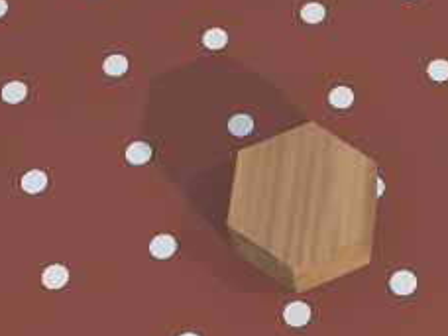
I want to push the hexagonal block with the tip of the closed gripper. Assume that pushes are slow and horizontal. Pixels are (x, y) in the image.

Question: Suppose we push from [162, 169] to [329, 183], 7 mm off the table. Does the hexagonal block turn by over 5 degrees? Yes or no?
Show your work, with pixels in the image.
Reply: In the image, it goes mostly right.
The center of mass is at [304, 207].
The push's line passes above the center of mass.
Pushing right, above the center of mass, turns it clockwise.
Answer: Yes
